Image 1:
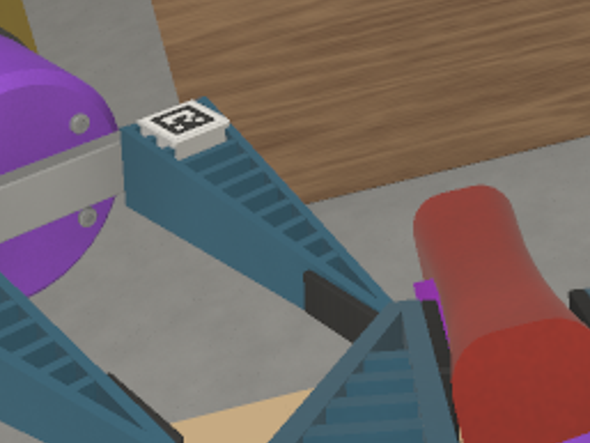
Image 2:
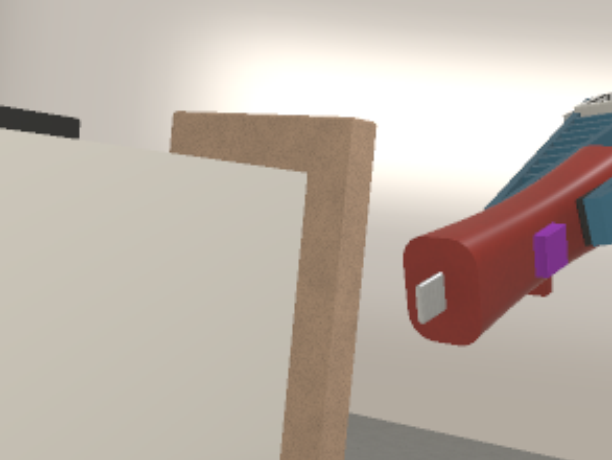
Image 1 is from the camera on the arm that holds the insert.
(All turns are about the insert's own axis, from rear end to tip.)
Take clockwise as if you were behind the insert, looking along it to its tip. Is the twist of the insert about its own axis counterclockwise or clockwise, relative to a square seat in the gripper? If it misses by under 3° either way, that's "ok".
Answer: counterclockwise
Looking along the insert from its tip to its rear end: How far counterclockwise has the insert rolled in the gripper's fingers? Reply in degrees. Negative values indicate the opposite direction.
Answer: -10
